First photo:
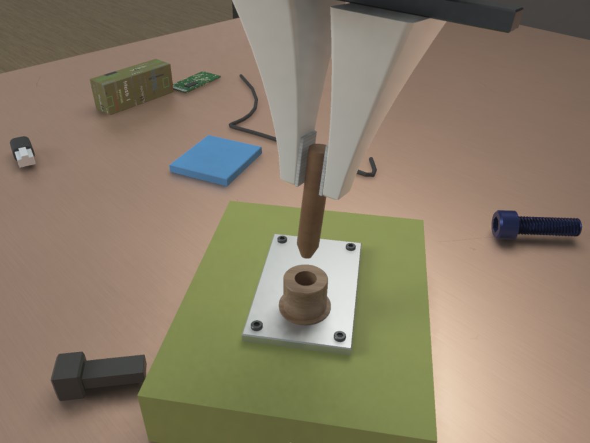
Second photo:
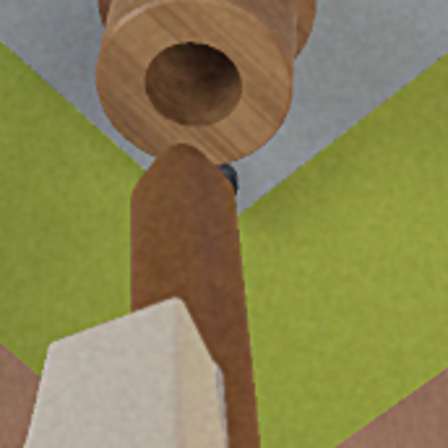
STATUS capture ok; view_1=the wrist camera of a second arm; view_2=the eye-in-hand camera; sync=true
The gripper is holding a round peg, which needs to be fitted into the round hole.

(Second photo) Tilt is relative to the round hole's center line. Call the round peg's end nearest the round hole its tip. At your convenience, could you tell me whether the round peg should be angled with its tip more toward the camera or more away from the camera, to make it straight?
Toward
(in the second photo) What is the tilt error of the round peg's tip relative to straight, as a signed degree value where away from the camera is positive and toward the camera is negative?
+2°
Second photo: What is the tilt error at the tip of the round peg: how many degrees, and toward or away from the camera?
2° away from the camera
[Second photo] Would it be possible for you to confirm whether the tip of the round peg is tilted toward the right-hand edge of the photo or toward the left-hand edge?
It is tilted toward the left-hand edge.
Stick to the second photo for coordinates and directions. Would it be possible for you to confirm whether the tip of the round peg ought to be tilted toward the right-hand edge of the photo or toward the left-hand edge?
It ought to be tilted toward the right-hand edge.
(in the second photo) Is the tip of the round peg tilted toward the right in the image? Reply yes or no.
no
